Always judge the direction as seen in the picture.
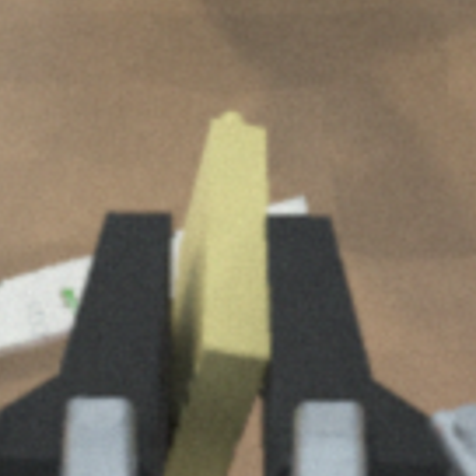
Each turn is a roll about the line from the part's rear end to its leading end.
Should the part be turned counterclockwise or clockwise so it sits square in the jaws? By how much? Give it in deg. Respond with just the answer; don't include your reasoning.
Counterclockwise, 12°

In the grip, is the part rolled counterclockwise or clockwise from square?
Clockwise
